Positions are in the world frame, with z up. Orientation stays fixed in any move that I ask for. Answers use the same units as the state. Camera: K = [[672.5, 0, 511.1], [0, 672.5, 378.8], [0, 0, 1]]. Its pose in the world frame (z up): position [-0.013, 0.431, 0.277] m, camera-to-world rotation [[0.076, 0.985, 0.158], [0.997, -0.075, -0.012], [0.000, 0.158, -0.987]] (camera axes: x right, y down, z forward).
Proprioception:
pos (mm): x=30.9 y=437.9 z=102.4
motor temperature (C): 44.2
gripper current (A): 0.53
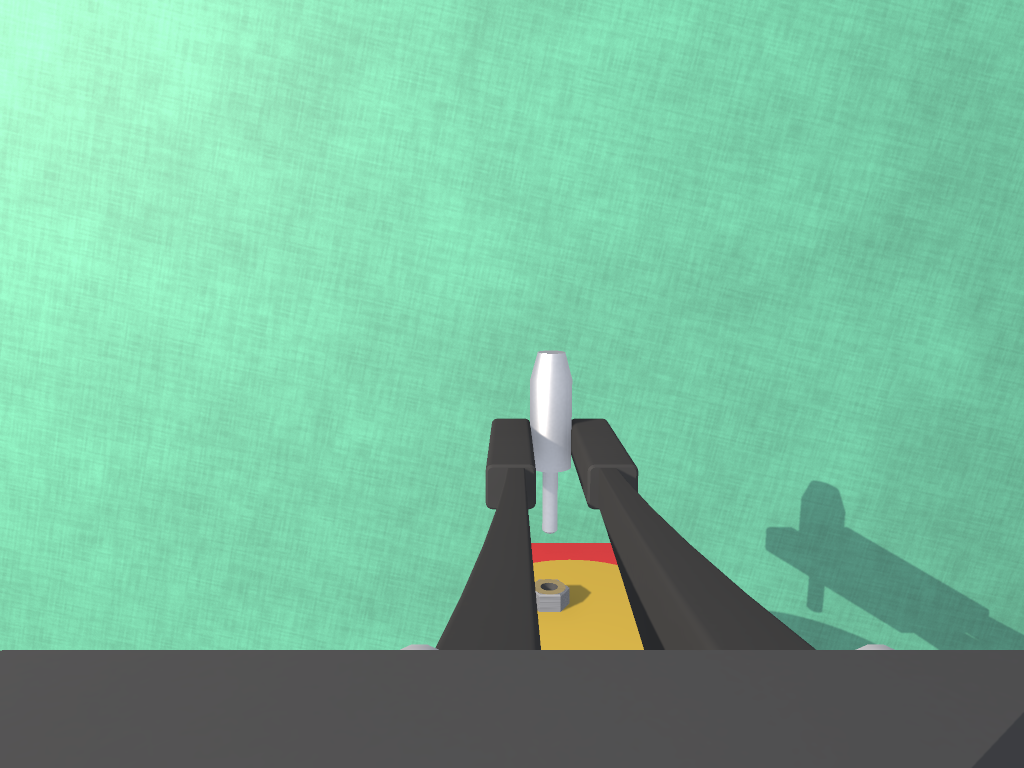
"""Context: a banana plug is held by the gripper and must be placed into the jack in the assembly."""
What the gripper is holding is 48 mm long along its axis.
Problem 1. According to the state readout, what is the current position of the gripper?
x=30.9 y=437.9 z=102.4

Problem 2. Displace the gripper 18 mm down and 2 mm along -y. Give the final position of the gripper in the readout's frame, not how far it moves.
x=30.9 y=435.9 z=84.4

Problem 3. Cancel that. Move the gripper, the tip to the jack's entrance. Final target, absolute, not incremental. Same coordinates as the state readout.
x=46.3 y=436.7 z=102.7
